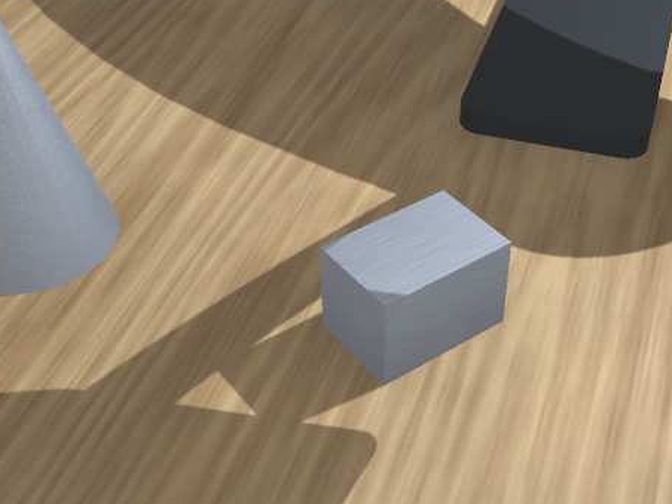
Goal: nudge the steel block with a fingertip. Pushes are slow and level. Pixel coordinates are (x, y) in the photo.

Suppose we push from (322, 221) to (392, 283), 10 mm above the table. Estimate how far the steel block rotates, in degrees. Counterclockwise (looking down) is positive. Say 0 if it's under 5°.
0
